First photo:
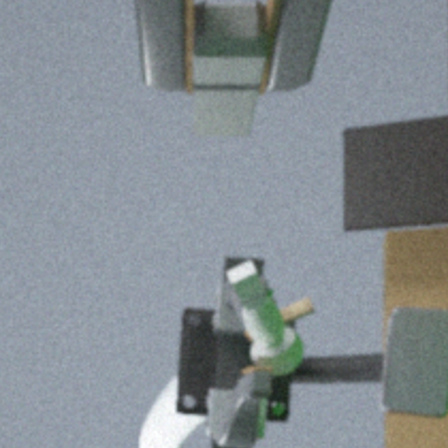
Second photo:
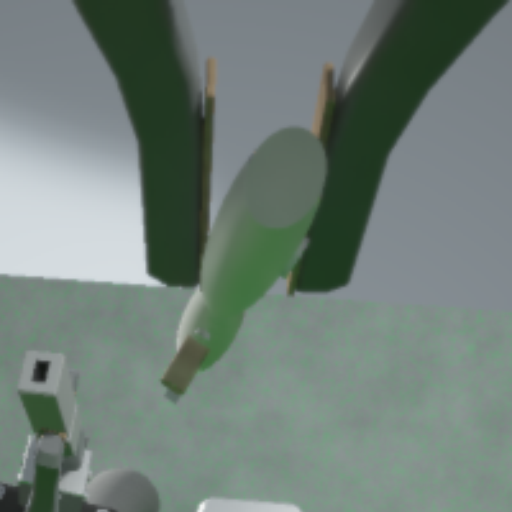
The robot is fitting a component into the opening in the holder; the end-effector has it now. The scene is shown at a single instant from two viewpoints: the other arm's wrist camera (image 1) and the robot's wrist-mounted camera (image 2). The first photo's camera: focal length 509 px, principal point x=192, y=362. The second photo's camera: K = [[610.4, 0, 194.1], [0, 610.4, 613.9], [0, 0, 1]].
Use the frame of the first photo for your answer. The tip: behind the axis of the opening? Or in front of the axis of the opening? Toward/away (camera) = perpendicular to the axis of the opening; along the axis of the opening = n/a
in front
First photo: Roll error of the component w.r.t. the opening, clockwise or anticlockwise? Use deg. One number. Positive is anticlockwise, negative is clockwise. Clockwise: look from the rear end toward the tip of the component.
-22
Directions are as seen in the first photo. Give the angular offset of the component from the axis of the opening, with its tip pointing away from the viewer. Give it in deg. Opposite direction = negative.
+10
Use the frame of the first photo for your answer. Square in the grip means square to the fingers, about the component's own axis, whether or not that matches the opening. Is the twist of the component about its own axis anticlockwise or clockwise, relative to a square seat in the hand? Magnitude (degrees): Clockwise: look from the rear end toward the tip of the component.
clockwise, 28 degrees
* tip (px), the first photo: x=241, y=272
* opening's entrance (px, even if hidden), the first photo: x=221, y=116
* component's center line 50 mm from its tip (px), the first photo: x=278, y=352
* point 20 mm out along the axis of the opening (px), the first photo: x=216, y=165
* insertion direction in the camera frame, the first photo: [0.00, -0.06, -1.00]
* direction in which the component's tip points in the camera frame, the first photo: [-0.29, -0.28, -0.91]
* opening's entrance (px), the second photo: x=40, y=371
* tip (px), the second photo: x=176, y=390
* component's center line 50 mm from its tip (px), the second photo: x=256, y=235
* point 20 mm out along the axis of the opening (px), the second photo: x=14, y=290
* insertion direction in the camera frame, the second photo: [-0.02, 0.31, 0.95]
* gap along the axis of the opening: 3.7 mm
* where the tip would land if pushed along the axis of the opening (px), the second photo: x=176, y=402
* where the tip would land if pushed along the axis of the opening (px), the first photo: x=243, y=267
